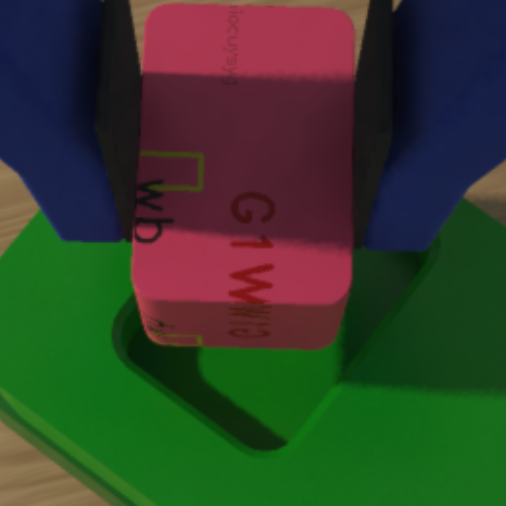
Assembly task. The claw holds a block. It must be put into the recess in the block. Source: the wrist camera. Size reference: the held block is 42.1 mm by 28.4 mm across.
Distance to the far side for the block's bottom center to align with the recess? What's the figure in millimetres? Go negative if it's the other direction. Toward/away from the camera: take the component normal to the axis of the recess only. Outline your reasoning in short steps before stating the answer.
Bottom at (244, 211), recess at (277, 287)
Gap along the axis ≈ 14.4 mm
Pushed straight in, it lands at (244, 244)
Its miss has a component of 41.7 px to the far side
Scale that way ≈ 5.96 px/mm
Offset = 41.7 / 5.96 = 7.0 mm
Final answer: -7.0
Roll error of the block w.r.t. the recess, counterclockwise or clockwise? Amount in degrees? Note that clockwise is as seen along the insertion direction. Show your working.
Across its bottom, its midline runs from (149, 209) to (339, 214)
Matched to the recess, that would run from (169, 158) to (321, 266)
So it's rolled about 35° counterclockwise
Final answer: Counterclockwise, 35°
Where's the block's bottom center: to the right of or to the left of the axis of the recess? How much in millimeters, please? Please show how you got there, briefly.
Bottom at (244, 211), recess at (277, 287)
Gap along the axis ≈ 14.4 mm
Pushed straight in, it lands at (244, 244)
Its miss has a component of 34.9 px left
Scale that way ≈ 6.26 px/mm
Offset = 34.9 / 6.26 = 5.6 mm
Final answer: Left, 5.6 mm
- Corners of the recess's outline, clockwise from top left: (281, 121), (445, 235), (273, 464), (105, 340)
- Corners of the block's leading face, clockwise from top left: (156, 79), (341, 85), (337, 351), (142, 345)
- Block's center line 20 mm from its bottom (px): (245, 158)
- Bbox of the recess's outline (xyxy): [105, 121, 445, 464]
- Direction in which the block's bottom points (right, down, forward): [0.00, 0.23, 0.97]
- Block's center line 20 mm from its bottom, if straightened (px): (245, 158)
